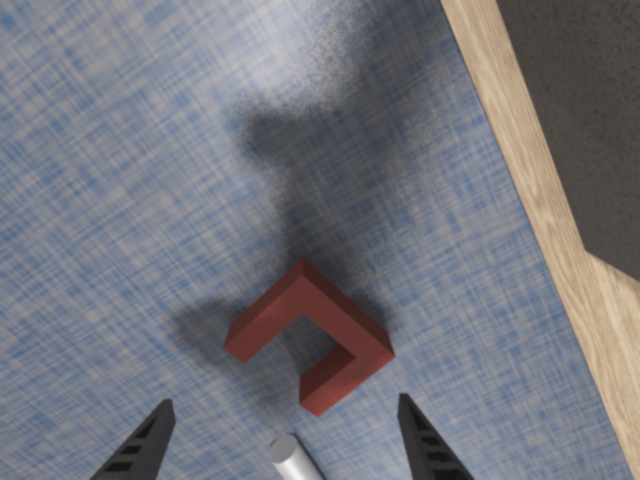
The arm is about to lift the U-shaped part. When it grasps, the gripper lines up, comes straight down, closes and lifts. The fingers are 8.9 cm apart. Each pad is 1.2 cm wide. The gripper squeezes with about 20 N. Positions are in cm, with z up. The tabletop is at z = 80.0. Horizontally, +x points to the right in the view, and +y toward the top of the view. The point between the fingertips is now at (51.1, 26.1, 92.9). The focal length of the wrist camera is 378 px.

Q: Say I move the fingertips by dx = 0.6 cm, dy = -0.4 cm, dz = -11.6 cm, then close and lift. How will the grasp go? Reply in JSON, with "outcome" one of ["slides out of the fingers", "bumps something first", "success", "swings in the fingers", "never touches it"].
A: {"outcome": "slides out of the fingers"}

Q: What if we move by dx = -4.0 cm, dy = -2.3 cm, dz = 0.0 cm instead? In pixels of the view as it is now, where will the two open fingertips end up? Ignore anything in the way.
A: (85, 455) and (300, 449)
